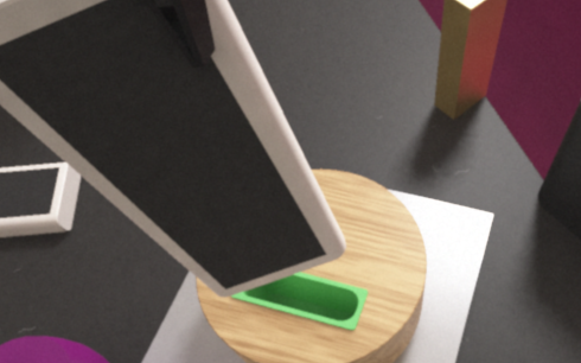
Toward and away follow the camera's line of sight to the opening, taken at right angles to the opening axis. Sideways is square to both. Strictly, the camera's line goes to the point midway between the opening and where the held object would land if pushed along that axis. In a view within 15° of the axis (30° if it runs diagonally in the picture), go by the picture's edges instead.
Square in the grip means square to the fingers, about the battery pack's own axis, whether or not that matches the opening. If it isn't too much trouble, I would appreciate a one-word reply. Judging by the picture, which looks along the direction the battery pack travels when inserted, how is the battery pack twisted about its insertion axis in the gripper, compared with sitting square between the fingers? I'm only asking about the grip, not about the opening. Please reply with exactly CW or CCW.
CCW

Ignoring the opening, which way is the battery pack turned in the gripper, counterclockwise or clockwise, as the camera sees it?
It's turned counterclockwise in the gripper.

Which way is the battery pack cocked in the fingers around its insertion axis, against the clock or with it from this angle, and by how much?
Against the clock, 31°

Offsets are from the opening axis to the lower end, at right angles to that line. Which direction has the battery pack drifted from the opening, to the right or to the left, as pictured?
It has drifted to the left.

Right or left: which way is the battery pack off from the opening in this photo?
It's off to the left.

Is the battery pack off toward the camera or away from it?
toward

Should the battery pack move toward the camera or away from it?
away

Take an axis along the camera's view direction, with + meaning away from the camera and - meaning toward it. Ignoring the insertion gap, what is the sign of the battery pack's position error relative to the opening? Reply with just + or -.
-

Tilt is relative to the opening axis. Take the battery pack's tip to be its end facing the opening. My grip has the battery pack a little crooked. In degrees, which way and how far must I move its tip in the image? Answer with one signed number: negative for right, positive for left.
9°

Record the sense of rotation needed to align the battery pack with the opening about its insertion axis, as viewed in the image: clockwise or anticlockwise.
clockwise

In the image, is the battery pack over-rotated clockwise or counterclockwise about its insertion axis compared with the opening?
counterclockwise

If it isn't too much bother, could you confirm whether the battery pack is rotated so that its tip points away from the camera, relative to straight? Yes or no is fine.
No

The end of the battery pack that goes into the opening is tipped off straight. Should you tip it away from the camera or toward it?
away

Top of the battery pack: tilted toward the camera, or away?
Away
